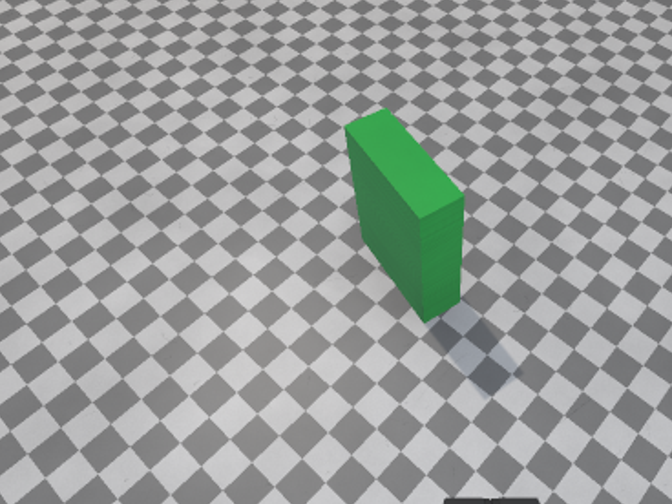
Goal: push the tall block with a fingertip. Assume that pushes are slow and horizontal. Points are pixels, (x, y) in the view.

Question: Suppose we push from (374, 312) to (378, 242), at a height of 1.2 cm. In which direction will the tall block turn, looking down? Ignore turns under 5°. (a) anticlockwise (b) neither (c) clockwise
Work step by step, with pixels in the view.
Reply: In the view, it goes mostly up.
The center of mass is at (405, 220). Projected to the push's height, it's at (408, 257).
The push's line passes left of the center of mass.
Pushing up, left of the center of mass, turns it clockwise.
Answer: c
